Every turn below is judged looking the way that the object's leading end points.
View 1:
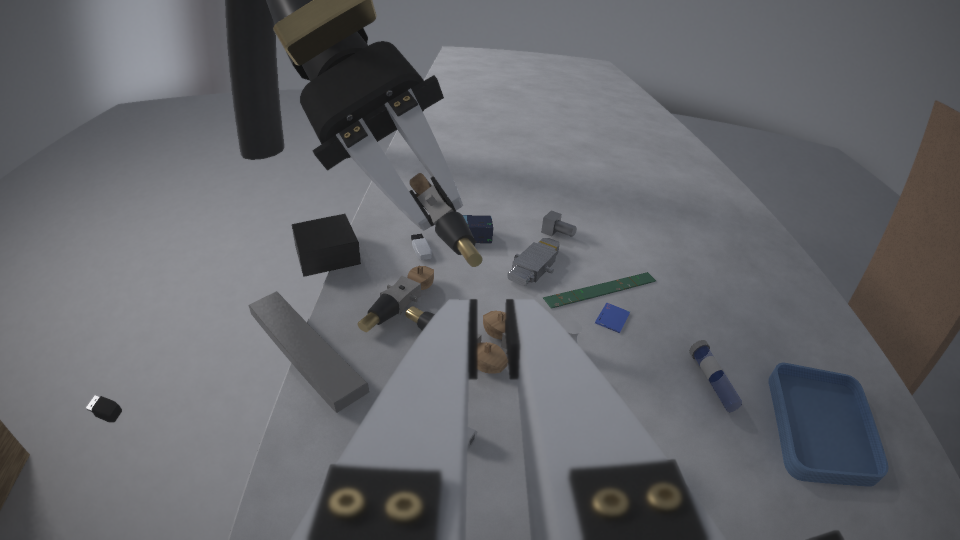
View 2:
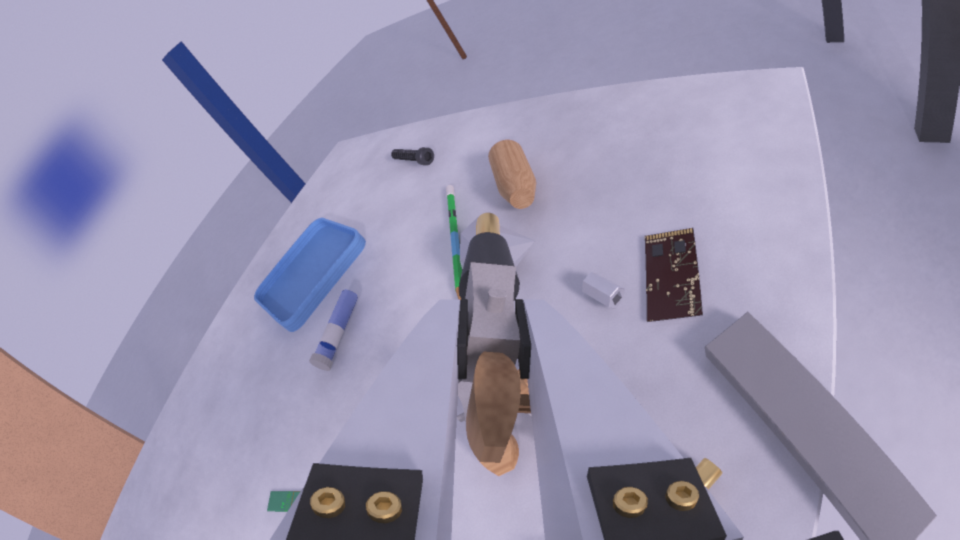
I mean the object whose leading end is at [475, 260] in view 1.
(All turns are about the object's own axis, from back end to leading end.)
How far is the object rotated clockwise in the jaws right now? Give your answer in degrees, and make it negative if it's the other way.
7
